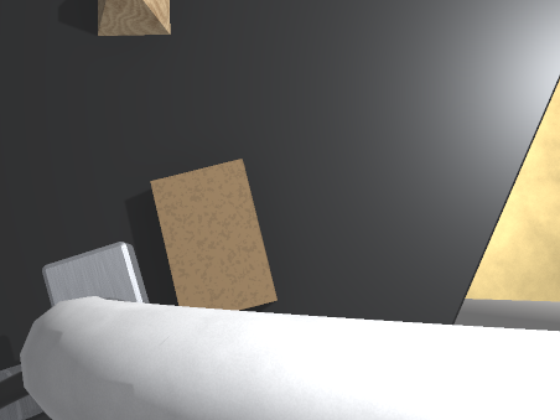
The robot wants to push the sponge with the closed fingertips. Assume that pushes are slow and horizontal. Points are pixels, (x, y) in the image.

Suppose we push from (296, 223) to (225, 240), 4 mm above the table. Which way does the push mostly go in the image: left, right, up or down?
left

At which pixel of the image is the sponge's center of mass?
(214, 241)

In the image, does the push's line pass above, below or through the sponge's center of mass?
Through it

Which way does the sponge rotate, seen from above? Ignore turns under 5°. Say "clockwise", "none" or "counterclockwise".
none
